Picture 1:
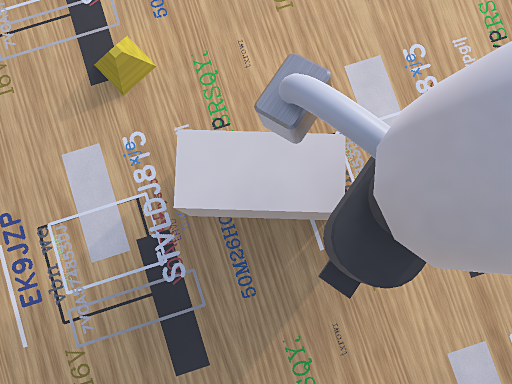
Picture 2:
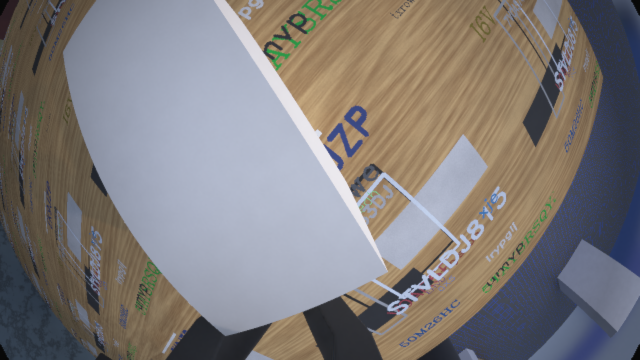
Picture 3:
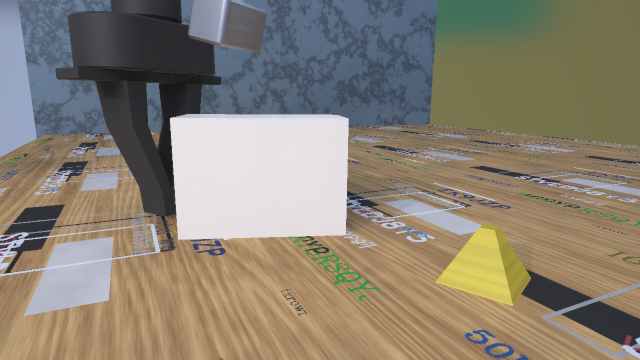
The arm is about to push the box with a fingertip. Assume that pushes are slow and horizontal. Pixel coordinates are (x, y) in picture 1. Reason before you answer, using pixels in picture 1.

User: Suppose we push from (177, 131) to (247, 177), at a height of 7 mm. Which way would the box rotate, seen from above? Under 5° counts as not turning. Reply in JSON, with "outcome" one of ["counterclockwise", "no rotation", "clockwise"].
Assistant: Center of mass: (259, 179)
The line of the push goes through the center of mass.
The fingertip meets that side 58° from head-on, so it slides along it, and the force ends up right of the center of mass.
That turns it counterclockwise.
Answer: {"outcome": "counterclockwise"}
